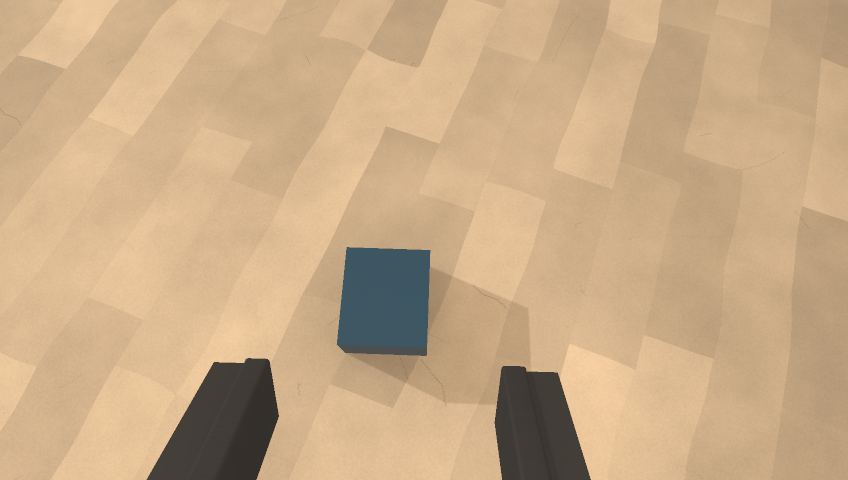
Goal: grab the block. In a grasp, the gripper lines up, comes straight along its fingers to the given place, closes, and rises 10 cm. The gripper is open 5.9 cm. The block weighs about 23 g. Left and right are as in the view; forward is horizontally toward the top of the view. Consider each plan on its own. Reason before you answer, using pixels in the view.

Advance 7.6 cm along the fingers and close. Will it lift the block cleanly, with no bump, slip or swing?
Open fingertips: [329, 248] and [476, 252]
Their height above the table: 1.7 cm
Way in: clear.
The fingers overlap it by 1.6 cm from their tips.
Width at the pads: 3.3 cm
Once gripped, the pads press on it head-on.
Weight: about 23 g
Center of mass: [387, 302]
The pads can hold that.
Answer: Yes.

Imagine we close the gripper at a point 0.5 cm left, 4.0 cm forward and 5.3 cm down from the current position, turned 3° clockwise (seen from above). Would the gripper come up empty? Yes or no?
Open fingertips: [311, 292] and [459, 304]
Their height above the table: 1.3 cm
Way in: clear.
The fingers overlap it by 2.1 cm from their tips.
Width at the pads: 3.3 cm
Once gripped, the pads press on it head-on.
Weight: about 23 g
Center of mass: [387, 302]
The pads can hold that.
Answer: No

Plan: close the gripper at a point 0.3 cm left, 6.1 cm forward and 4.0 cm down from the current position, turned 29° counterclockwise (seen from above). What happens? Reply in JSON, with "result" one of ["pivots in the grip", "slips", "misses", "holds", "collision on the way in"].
Open fingertips: [318, 269] and [455, 203]
Their height above the table: 2.6 cm
Way in: clear.
The fingers overlap it by 0.2 cm from their tips.
They meet a corner or a slope.
That's too steep for friction to hold.
Answer: {"result": "slips"}

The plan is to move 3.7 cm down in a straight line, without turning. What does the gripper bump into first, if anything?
Path of the gripper's tip: [386, 391] to [393, 400]
Height above the table: 6.6 cm to 2.9 cm
Nothing is in the way.
Answer: Nothing

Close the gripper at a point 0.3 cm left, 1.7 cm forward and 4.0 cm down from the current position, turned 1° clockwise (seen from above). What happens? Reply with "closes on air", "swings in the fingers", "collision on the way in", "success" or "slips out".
Open fingertips: [304, 346] and [471, 353]
Their height above the table: 2.6 cm
Way in: clear.
Between the pads: nothing. They close 0.6 cm short of it.
Answer: closes on air

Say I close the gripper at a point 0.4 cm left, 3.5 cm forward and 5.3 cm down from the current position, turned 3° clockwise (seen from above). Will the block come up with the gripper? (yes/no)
Open fingertips: [313, 302] and [463, 314]
Their height above the table: 1.3 cm
Way in: clear.
The fingers overlap it by 1.7 cm from their tips.
Width at the pads: 3.3 cm
Once gripped, the pads press on it head-on.
Weight: about 23 g
Center of mass: [387, 302]
The pads can hold that.
Answer: yes
